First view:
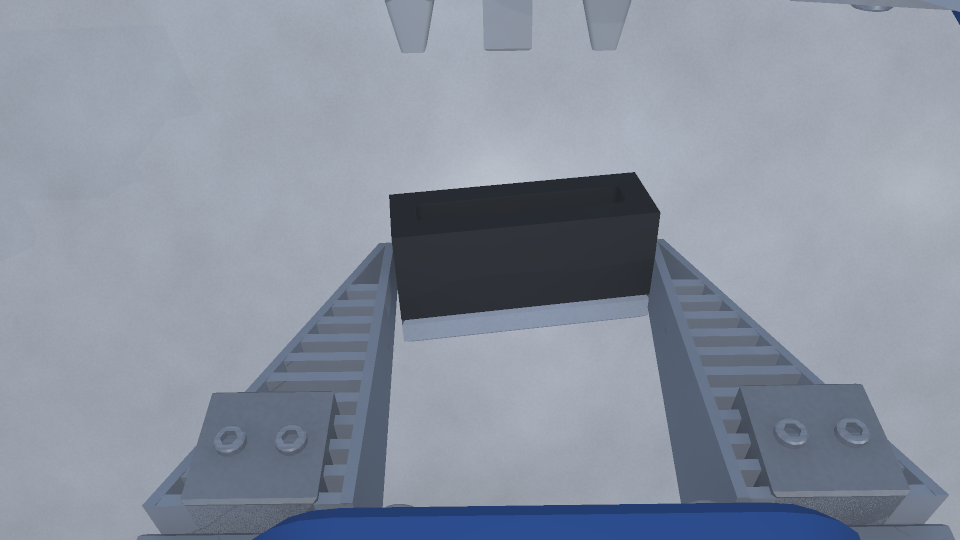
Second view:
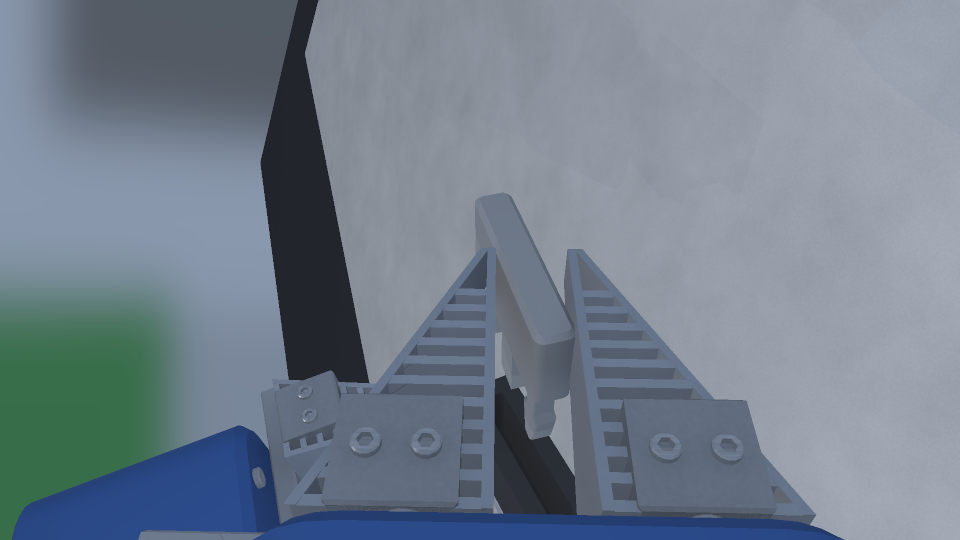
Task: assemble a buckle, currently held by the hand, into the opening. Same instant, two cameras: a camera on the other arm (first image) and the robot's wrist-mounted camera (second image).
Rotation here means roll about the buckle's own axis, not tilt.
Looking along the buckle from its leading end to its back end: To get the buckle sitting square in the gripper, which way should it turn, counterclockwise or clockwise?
counterclockwise
